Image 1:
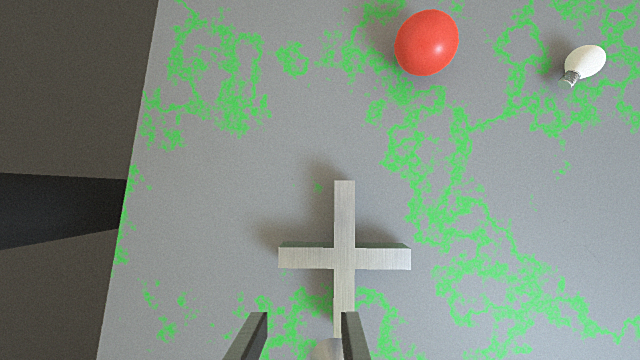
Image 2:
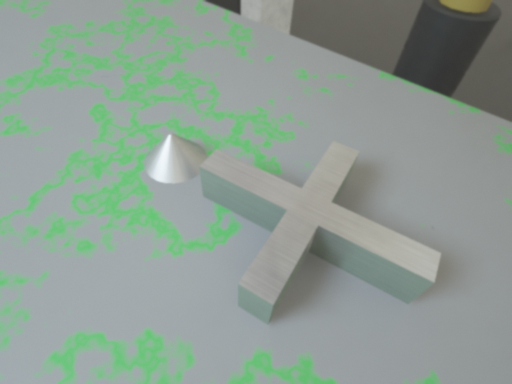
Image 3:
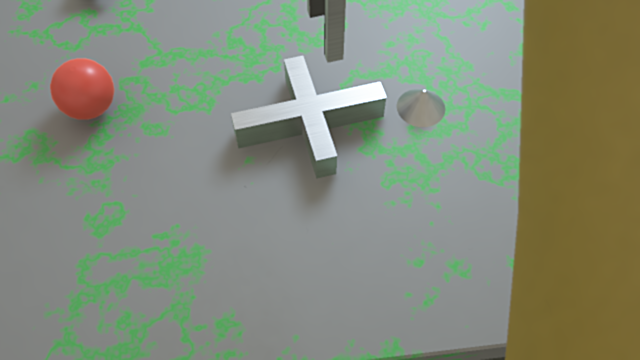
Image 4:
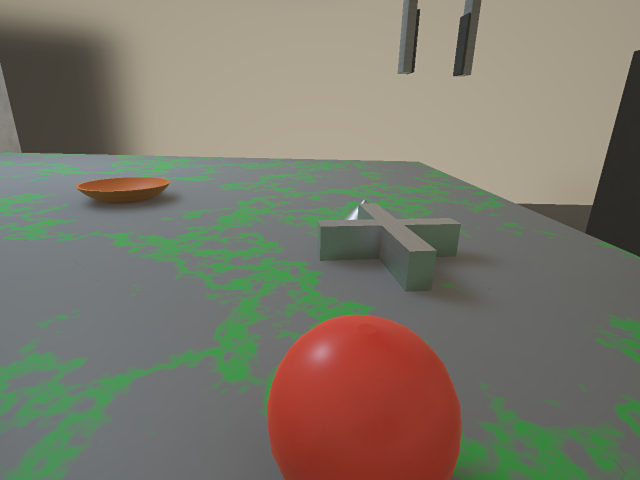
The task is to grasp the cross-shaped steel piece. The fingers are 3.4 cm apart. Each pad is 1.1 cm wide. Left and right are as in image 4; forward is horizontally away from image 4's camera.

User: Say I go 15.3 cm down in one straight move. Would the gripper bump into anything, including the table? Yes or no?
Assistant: Yes
